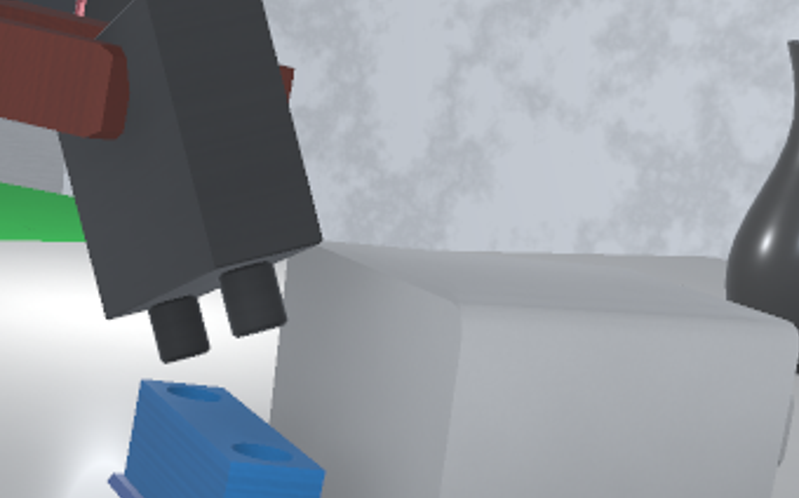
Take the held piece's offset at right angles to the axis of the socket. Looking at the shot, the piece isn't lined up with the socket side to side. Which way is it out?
Left
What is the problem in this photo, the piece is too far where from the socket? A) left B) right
A
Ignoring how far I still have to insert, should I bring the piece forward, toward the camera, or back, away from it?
I should bring it forward.
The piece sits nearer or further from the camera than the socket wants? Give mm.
Further, 7 mm.
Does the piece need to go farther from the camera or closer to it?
Closer to the camera, by 7 mm.
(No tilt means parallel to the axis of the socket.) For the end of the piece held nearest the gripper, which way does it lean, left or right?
left
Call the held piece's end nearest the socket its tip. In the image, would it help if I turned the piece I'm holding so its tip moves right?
No
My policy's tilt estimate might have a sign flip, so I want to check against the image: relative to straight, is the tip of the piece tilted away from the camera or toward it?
The tip is tilted toward the camera.
